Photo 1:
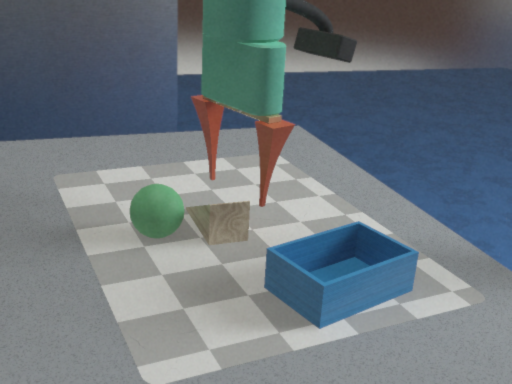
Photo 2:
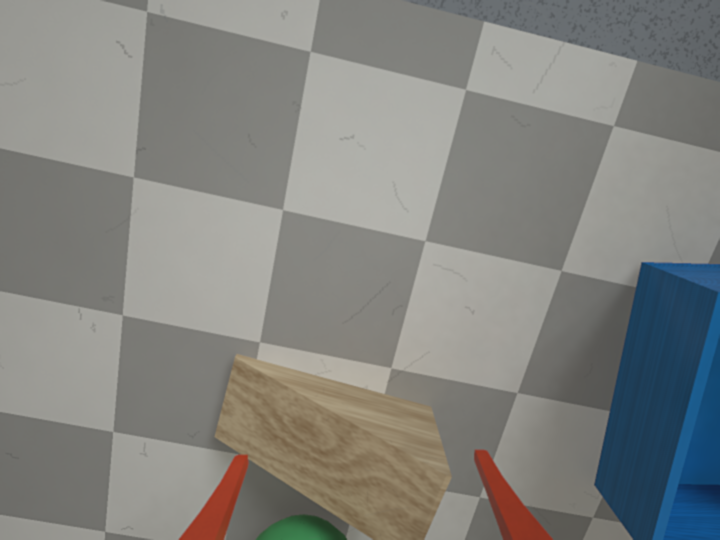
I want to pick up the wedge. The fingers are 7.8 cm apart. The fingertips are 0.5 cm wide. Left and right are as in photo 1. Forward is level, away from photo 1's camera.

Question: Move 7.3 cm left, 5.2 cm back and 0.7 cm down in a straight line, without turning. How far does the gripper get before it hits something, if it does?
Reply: About 5.4 cm
